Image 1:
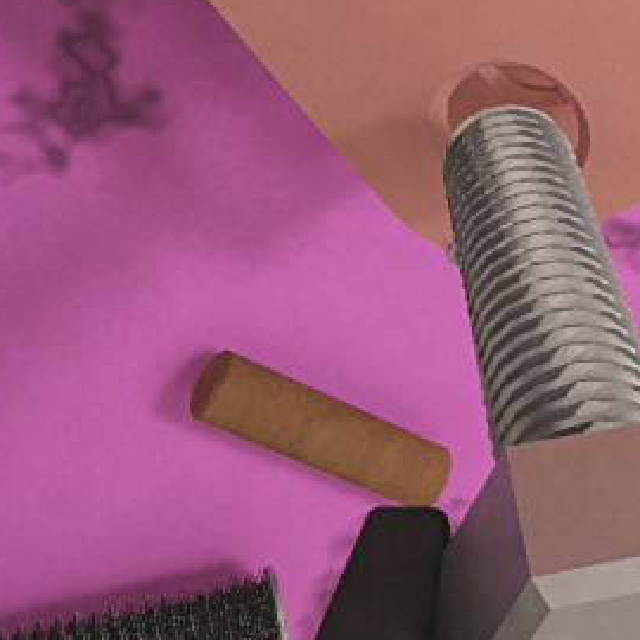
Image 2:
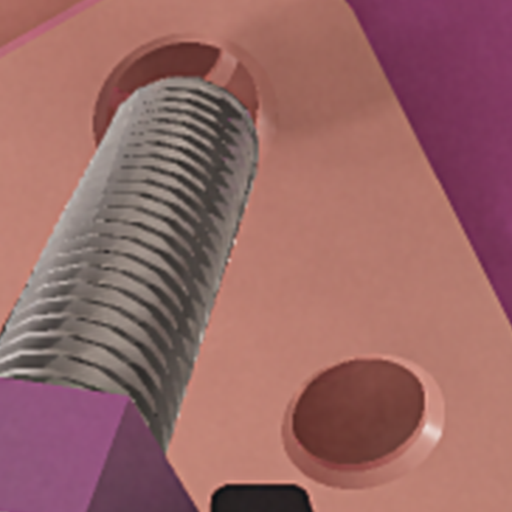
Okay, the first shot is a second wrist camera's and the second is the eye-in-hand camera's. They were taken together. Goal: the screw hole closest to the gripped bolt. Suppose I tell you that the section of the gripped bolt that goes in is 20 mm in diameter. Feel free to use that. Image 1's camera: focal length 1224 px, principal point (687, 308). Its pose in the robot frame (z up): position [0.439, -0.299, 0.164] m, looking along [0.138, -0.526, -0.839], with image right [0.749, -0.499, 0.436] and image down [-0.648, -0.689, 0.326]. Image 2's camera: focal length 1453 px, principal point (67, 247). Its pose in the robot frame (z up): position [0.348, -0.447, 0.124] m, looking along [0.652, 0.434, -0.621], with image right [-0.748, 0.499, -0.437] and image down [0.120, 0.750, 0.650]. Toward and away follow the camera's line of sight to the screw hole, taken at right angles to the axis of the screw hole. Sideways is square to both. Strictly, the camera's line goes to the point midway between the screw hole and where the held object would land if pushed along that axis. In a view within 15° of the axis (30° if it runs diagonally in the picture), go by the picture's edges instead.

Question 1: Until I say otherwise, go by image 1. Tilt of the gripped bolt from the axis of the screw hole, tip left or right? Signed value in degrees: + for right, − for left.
-16

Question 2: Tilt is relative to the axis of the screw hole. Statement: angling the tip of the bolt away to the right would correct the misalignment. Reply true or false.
true

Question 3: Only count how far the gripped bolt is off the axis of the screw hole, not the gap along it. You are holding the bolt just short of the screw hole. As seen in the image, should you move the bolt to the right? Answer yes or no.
No

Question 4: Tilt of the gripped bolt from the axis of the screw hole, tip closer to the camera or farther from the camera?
farther

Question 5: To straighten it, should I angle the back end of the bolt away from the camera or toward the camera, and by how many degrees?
Away from the camera, 8 degrees
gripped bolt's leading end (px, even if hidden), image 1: (506, 160)
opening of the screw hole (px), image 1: (509, 133)
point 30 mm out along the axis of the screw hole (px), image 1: (471, 249)
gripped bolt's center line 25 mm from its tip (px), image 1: (531, 252)
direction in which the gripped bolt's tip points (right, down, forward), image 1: [-0.25, -0.59, 0.77]
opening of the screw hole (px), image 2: (185, 121)
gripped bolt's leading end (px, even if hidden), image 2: (186, 143)
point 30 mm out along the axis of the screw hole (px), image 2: (219, 222)
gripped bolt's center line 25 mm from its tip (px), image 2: (147, 235)
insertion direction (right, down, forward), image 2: [-0.06, -0.47, 0.88]
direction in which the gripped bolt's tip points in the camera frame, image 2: [0.25, -0.48, 0.84]
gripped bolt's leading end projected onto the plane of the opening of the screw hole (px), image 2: (179, 120)
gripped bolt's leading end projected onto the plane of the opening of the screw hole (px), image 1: (515, 134)

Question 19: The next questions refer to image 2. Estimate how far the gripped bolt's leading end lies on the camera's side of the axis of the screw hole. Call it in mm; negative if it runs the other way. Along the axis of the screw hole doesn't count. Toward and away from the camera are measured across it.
0

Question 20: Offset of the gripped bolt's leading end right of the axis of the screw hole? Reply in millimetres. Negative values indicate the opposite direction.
-1

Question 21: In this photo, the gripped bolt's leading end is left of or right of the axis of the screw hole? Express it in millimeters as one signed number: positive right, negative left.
-1
